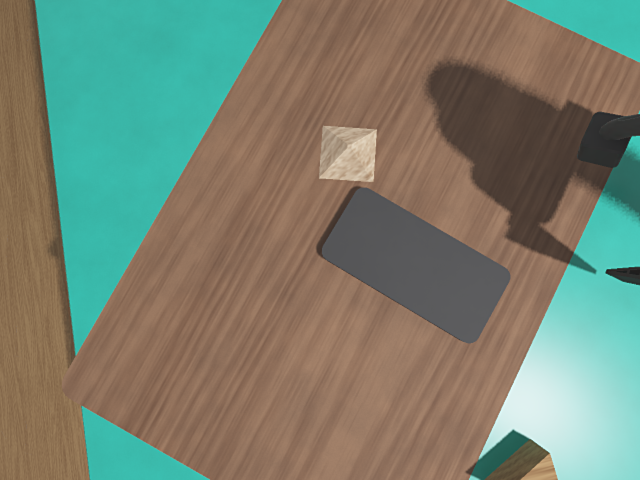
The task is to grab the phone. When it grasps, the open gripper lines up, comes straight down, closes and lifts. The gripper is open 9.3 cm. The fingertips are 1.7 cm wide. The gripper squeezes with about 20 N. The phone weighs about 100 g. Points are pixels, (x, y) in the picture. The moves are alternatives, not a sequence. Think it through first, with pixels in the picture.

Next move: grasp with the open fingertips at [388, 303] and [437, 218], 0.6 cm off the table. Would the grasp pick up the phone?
Way in: clear.
The fingers overlap it by 0.4 cm from their tips.
Width at the pads: 7.8 cm
Once gripped, the pads press on it head-on.
Weight: about 100 g
Center of mass: [414, 263], 0.3 cm horizontally from the middle of where it's gripped
The pads can hold that.
Answer: Yes.

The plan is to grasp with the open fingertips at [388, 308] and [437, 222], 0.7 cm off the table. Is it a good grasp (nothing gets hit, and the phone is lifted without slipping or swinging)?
Way in: clear.
The fingers overlap it by 0.3 cm from their tips.
Width at the pads: 7.8 cm
Once gripped, the pads press on it head-on.
Weight: about 100 g
Center of mass: [414, 263], 0.1 cm horizontally from the middle of where it's gripped
The pads can hold that.
Answer: Yes.

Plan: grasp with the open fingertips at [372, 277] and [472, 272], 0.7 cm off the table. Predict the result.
Way in: a finger hits the phone at [367, 267].
Answer: A finger hits the phone on the way in.

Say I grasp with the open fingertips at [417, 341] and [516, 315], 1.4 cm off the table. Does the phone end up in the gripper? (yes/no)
Way in: clear.
Between the pads: nothing. They close 0.4 cm short of it.
Answer: no

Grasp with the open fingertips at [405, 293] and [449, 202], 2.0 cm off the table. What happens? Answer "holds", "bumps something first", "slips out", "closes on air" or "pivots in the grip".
Way in: clear.
Between the pads: nothing. They close 1.0 cm short of it.
Answer: closes on air

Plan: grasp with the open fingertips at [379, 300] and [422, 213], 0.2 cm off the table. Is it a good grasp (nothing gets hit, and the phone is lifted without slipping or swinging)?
Way in: clear.
The fingers overlap it by 0.8 cm from their tips.
Width at the pads: 7.9 cm
Once gripped, the pads press on it head-on.
Weight: about 100 g
Center of mass: [414, 263], 1.4 cm horizontally from the middle of where it's gripped
The pads can hold that.
Answer: Yes.
